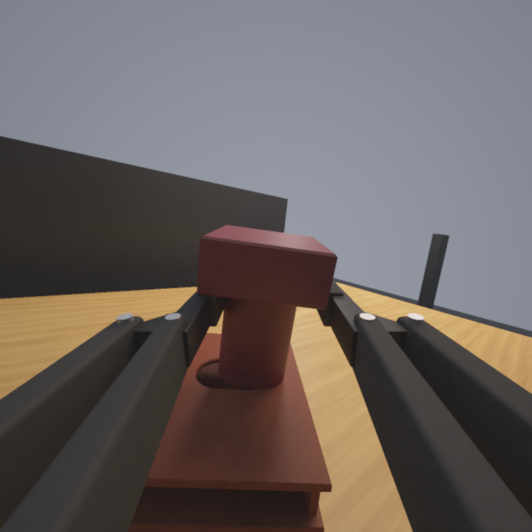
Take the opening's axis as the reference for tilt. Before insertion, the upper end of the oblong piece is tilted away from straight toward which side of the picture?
Right
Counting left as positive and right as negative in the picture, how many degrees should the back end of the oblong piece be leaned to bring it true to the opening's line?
2°
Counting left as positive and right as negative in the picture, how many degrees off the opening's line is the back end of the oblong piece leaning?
-2°
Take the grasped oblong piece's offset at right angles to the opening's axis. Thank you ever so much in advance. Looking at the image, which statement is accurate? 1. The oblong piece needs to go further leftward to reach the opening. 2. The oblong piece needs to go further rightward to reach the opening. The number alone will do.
1
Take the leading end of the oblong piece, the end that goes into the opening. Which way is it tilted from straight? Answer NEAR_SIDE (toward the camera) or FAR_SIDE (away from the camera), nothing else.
FAR_SIDE
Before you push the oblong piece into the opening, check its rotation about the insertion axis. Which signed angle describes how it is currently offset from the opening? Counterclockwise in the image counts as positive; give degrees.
-2°
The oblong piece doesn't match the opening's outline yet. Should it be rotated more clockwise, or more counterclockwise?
It should be rotated more counterclockwise.
